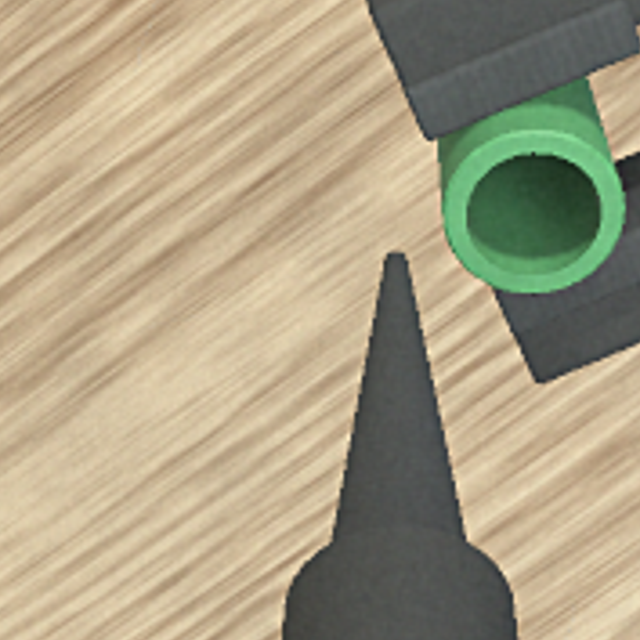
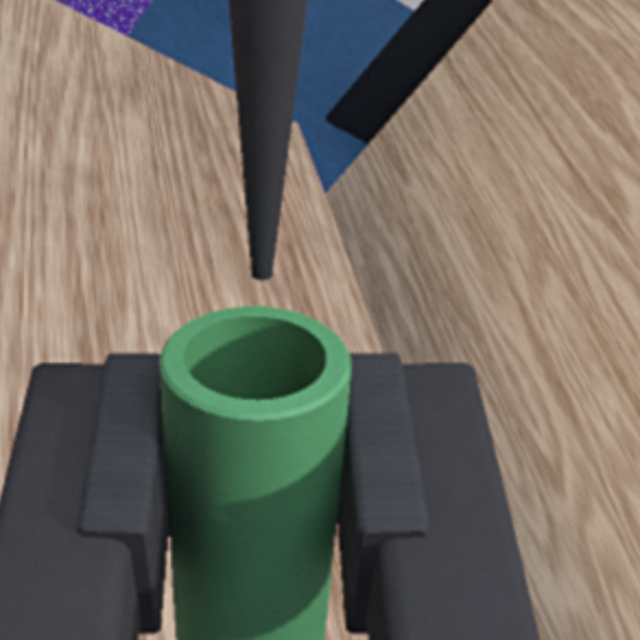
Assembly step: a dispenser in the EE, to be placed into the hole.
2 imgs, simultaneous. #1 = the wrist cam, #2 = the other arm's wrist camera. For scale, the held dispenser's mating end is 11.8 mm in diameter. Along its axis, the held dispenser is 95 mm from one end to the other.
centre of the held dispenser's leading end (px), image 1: (395, 260)
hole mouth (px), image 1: (534, 215)
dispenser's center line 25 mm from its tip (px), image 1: (397, 391)
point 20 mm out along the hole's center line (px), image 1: (551, 313)
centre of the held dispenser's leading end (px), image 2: (261, 275)
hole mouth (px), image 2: (255, 355)
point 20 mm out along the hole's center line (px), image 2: (259, 169)
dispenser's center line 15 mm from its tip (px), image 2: (264, 150)
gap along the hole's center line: 0 mm
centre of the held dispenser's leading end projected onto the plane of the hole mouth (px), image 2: (261, 276)
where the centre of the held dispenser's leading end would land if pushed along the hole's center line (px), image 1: (395, 260)
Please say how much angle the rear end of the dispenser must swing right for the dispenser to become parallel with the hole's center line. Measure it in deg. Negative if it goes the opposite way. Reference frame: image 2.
0
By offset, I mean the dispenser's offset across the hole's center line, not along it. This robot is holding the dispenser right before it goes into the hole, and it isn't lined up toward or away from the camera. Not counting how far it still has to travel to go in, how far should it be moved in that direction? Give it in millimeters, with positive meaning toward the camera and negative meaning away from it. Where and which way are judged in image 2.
+15 mm
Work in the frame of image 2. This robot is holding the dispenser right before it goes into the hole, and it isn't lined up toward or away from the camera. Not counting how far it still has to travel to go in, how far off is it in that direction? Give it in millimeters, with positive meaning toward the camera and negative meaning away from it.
-15 mm
